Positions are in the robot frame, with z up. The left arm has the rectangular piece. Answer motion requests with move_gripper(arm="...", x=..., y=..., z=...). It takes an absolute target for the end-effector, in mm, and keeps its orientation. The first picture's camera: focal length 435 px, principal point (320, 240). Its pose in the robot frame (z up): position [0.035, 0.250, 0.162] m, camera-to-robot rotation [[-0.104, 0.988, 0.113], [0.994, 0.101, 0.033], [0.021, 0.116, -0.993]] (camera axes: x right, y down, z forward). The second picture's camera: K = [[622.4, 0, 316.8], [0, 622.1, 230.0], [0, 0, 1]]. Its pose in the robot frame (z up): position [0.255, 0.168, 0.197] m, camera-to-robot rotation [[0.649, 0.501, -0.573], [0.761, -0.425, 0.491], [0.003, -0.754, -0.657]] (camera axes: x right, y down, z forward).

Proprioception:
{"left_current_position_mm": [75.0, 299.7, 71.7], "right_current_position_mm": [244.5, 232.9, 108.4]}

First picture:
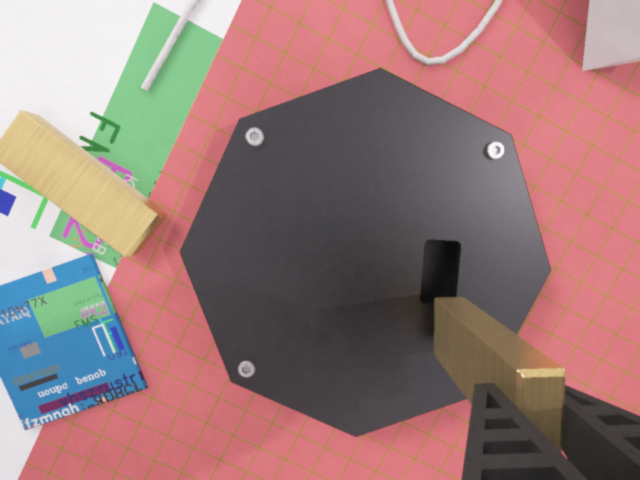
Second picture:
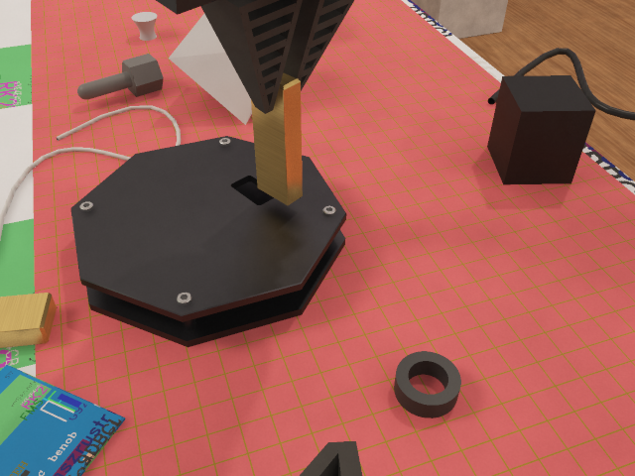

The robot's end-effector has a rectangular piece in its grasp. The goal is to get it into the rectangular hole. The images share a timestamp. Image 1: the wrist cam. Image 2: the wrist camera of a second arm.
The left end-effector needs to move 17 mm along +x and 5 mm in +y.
move_gripper(arm="left", x=92.0, y=304.7, z=71.7)
